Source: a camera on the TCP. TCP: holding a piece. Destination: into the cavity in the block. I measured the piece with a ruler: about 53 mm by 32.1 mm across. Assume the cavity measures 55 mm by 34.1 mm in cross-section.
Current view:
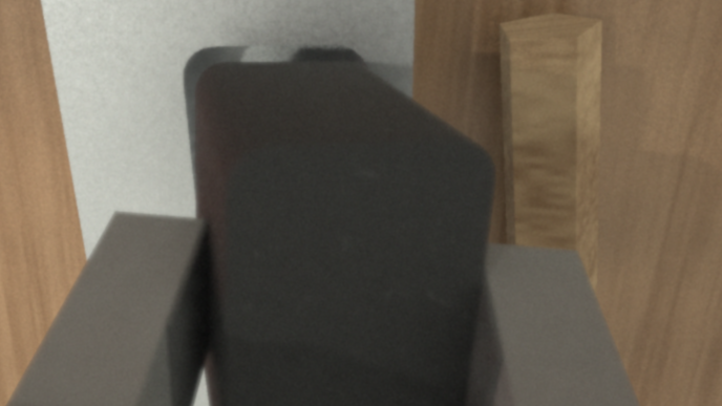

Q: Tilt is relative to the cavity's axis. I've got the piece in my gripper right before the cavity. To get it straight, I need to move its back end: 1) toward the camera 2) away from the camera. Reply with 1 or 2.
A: 2
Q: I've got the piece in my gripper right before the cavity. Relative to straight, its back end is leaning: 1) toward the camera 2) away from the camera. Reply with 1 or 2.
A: 1
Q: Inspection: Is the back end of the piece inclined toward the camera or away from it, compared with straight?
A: The back end is inclined 9° toward the camera.
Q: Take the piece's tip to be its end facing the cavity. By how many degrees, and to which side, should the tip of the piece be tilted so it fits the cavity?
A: 15° to the right
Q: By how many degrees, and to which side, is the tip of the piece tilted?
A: 15° to the left
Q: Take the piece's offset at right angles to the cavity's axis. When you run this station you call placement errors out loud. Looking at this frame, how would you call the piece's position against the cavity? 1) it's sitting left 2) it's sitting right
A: 2
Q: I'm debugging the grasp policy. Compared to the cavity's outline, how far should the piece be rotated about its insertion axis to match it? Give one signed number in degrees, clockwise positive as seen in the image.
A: -5°
